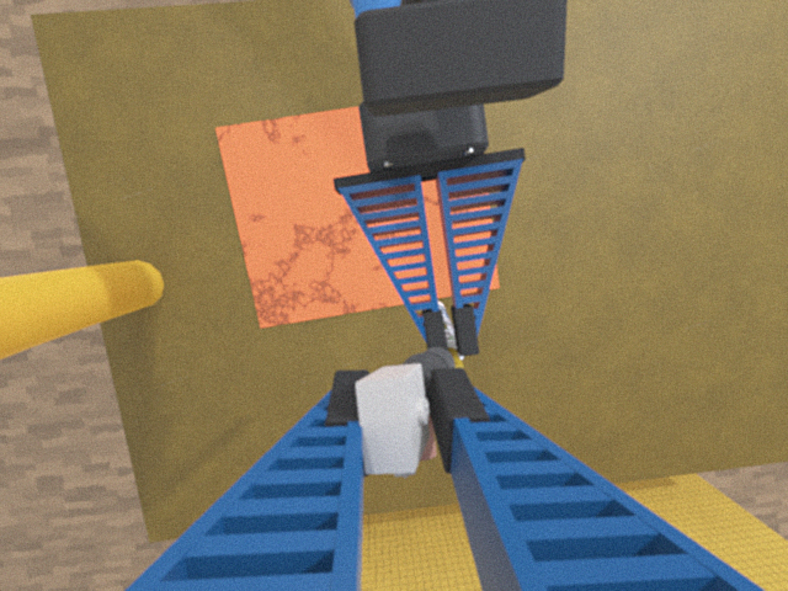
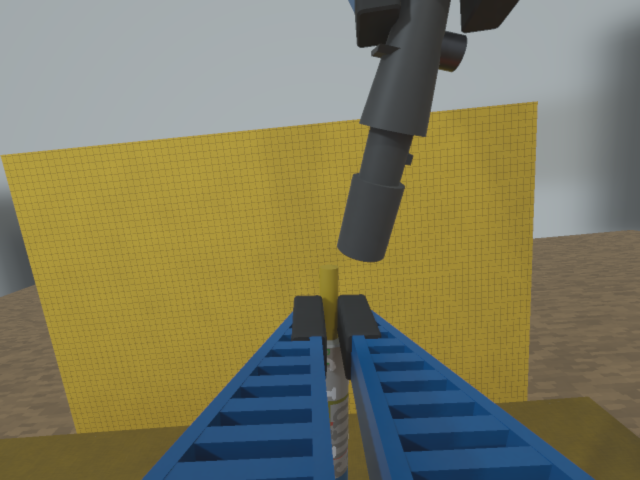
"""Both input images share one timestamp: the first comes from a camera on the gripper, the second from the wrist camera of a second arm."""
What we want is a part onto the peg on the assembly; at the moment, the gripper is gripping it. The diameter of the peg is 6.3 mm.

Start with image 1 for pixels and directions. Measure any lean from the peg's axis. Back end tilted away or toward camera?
toward
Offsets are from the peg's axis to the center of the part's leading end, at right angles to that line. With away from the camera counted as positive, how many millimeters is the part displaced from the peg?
-8.7 mm
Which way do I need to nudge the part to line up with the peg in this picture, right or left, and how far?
Right, 7.7 mm
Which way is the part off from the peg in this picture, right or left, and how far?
Left, 7.7 mm
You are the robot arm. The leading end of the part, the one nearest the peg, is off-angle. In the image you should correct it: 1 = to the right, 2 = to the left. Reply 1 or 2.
2
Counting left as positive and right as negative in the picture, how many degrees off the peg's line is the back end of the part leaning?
8°
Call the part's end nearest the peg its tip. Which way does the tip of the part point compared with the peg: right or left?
Right
